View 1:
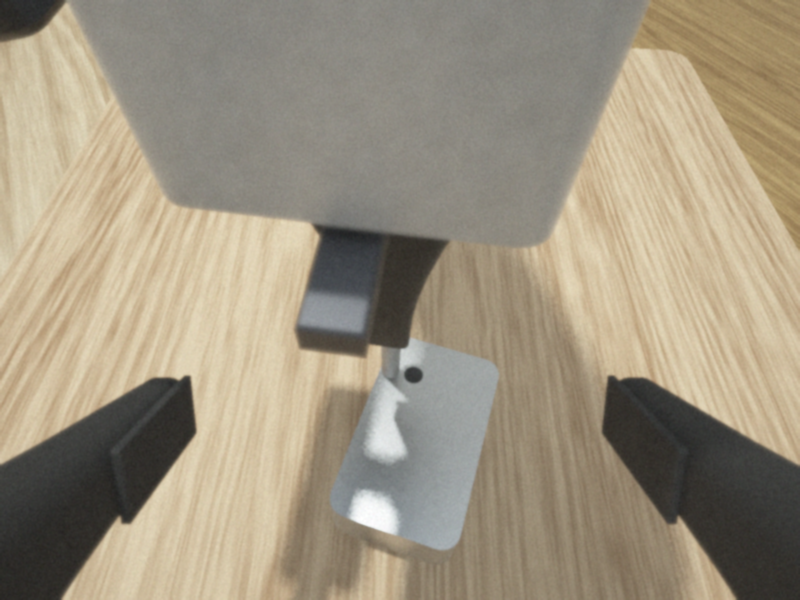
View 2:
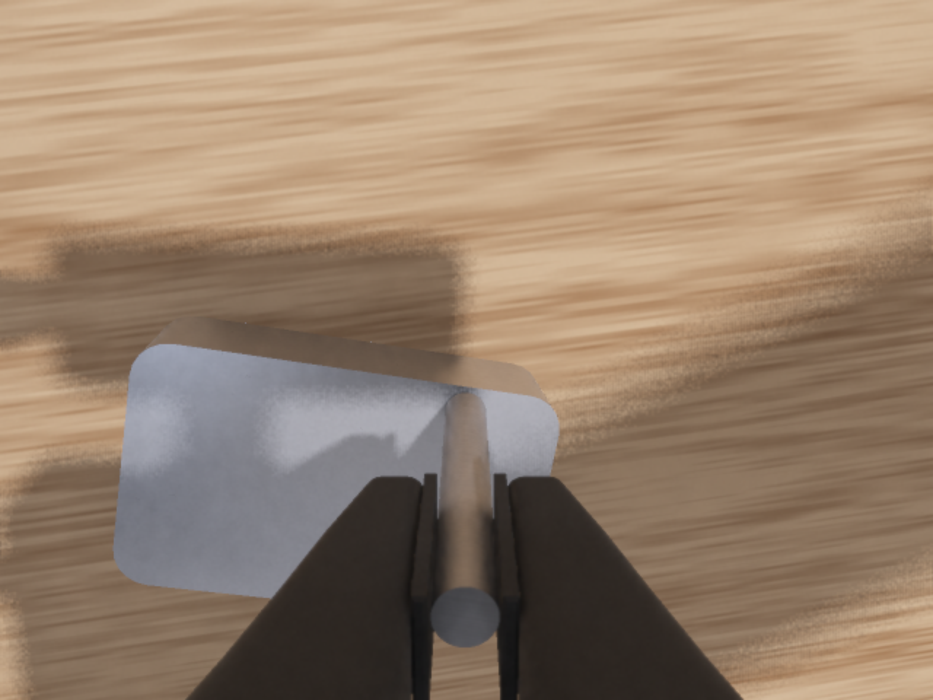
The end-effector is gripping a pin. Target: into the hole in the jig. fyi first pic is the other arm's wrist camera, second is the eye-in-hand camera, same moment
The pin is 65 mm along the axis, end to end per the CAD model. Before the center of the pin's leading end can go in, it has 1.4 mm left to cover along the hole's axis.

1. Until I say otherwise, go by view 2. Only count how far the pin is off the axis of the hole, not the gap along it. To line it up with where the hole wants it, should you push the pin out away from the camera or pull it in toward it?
Push out

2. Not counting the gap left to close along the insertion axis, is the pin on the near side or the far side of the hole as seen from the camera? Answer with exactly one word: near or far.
near

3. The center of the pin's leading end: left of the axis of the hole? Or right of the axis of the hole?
right

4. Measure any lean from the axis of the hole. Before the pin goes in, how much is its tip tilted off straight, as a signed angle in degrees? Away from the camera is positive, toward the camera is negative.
+2°

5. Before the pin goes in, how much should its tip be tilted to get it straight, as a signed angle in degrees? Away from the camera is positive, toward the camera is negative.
-2°

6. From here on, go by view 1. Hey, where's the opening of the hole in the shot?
(413, 374)

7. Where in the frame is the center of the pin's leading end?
(390, 369)

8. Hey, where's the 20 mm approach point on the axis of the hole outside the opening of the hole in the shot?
(416, 346)

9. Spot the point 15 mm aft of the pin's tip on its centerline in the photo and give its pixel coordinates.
(390, 352)

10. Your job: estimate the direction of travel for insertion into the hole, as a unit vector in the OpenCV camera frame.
[-0.04, 0.61, 0.79]

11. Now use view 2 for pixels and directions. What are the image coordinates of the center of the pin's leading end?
(465, 412)

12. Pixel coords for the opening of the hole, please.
(463, 458)

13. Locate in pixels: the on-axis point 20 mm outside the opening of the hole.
(476, 506)

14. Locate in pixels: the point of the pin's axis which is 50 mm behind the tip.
(465, 549)

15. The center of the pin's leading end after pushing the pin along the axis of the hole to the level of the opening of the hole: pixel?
(464, 409)

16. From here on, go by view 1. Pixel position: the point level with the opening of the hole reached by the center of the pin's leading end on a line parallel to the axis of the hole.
(390, 371)

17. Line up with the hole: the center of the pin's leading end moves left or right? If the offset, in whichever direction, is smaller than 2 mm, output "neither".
right
